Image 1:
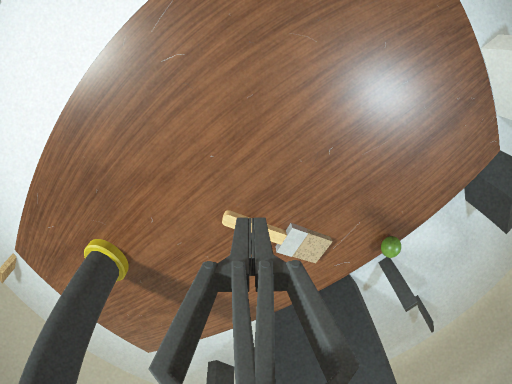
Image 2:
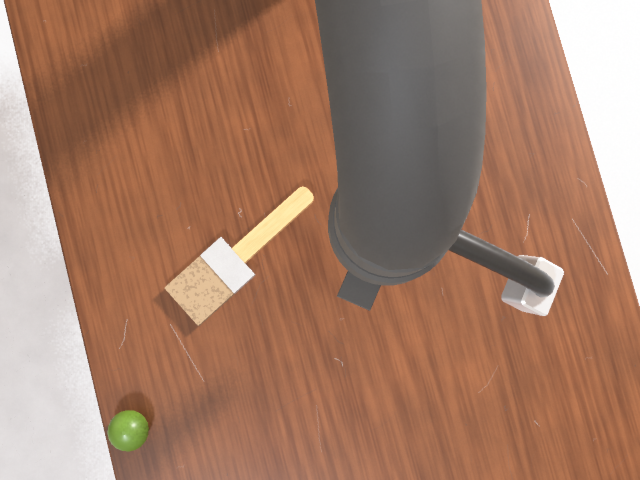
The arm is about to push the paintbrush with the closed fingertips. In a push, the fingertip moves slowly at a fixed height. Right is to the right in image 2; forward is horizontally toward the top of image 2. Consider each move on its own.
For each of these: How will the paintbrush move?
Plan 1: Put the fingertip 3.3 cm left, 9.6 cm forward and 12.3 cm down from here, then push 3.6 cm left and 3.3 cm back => It slides along with almost no turn.
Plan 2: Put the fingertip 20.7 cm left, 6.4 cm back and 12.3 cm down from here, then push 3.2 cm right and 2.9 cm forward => It slides along with almost no turn.
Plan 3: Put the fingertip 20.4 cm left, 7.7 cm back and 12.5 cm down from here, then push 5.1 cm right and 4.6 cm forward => It slides along with almost no turn.
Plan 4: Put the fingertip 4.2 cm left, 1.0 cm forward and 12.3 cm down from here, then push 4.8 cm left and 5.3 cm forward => It slides, and turns counterclockwise by about 25° (seen from above).
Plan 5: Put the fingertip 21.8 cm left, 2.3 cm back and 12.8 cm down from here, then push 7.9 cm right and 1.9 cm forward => It slides, and turns counterclockwise by about 15° (seen from above).
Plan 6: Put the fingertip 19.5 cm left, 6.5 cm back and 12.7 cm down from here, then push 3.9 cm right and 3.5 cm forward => It slides along with almost no turn.
